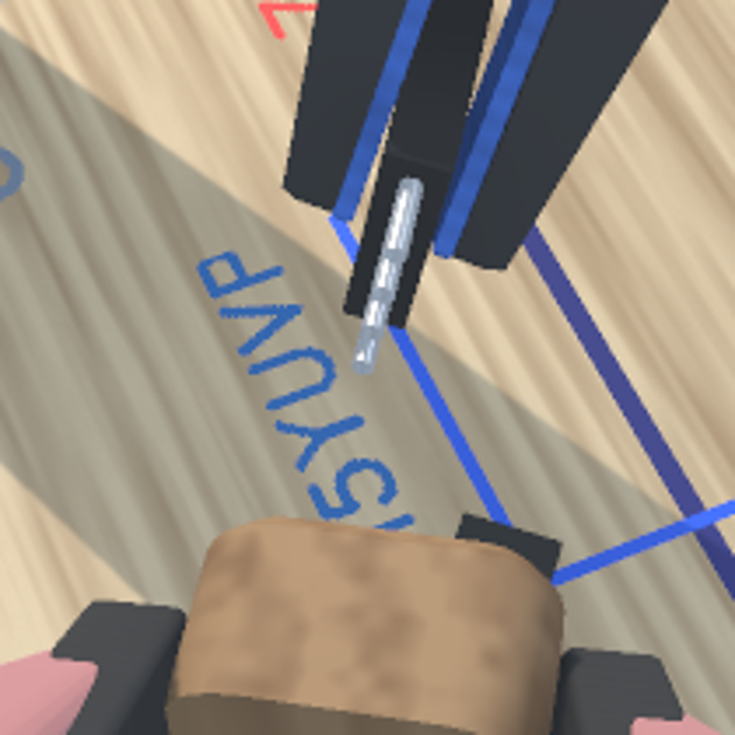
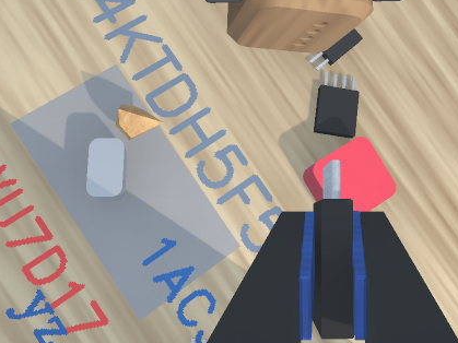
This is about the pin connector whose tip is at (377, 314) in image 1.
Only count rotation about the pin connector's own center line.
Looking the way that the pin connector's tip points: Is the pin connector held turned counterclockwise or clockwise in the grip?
Clockwise
